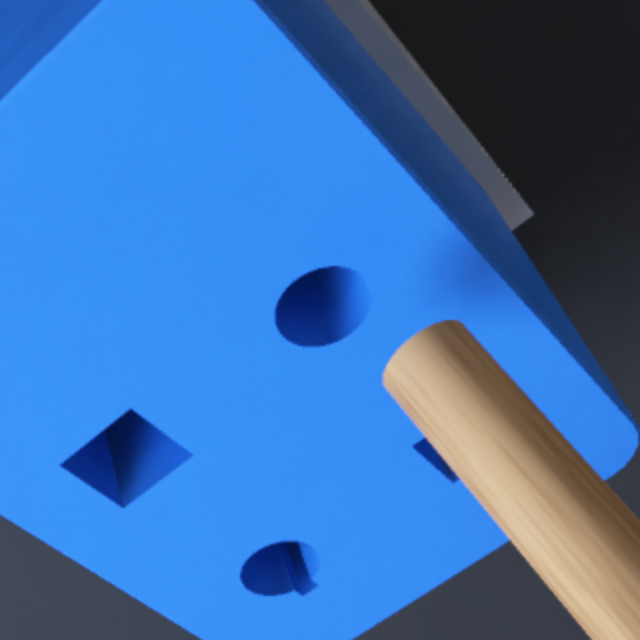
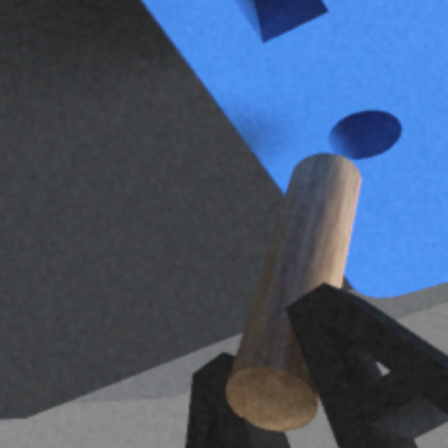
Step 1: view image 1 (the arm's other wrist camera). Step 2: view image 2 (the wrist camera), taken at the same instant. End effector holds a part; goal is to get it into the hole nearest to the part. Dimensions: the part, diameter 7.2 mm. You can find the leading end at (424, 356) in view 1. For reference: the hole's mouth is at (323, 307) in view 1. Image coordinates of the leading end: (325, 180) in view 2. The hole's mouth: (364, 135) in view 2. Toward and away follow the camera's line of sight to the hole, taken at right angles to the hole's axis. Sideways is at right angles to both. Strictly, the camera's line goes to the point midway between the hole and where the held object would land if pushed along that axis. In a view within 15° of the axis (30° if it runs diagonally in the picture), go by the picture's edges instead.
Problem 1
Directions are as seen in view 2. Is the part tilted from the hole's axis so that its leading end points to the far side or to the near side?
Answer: far side
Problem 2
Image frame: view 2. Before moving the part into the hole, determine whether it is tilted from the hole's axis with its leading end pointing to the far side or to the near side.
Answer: far side
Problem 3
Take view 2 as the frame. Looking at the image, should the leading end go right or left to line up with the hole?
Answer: right
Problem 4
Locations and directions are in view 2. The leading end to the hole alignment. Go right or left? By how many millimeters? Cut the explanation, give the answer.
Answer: right, 5 mm
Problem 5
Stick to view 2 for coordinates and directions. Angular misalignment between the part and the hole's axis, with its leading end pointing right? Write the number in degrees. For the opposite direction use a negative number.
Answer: 11.2
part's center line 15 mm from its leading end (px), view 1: (551, 504)
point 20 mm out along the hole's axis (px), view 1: (401, 483)
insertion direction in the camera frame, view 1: [-0.13, -0.72, 0.68]
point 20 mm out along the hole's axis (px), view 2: (401, 257)
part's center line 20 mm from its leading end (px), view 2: (301, 276)
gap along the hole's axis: 8 mm
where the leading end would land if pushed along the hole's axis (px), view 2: (314, 135)
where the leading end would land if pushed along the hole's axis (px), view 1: (391, 292)
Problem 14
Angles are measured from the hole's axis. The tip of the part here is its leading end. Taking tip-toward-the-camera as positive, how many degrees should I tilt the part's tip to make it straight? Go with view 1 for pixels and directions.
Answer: -16.7 degrees
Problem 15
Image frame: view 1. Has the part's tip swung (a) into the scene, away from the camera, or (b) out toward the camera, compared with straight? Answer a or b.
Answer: b
